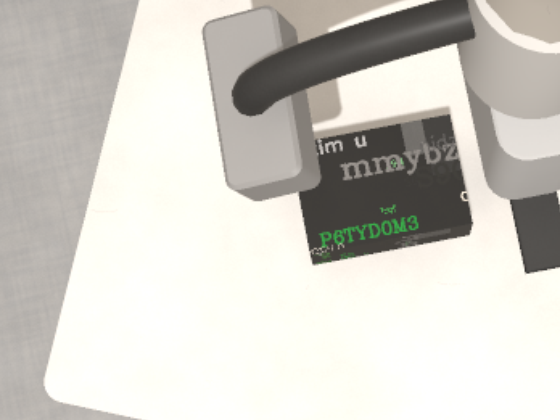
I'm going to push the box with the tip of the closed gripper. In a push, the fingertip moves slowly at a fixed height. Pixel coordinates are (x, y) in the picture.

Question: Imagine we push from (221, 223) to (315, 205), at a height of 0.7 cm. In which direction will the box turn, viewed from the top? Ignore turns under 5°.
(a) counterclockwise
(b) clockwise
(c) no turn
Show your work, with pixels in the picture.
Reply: In the picture, it goes mostly right.
The center of mass is at (380, 190).
The push's line passes through the center of mass.
Pushing right, through the center of mass, slides it with almost no turn.
Answer: c
